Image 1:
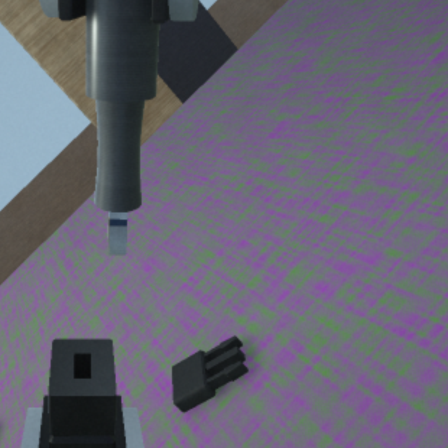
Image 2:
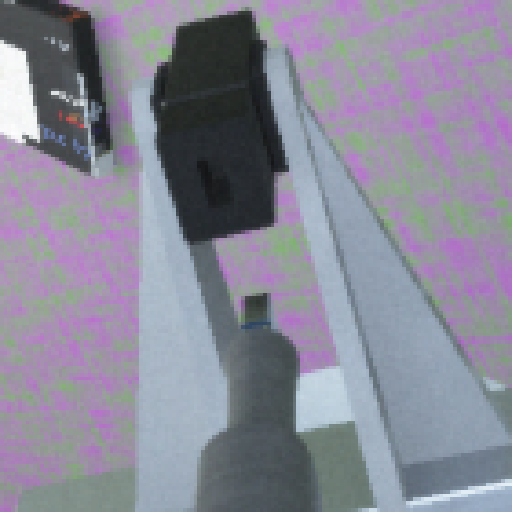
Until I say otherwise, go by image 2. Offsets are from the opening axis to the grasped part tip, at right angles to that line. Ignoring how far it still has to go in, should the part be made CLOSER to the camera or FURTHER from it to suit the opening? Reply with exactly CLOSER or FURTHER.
CLOSER
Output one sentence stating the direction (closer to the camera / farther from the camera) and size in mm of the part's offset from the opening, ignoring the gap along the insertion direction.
The part is 1.7 mm farther from the camera.
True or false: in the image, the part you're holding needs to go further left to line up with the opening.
True
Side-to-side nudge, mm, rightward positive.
-6.7 mm
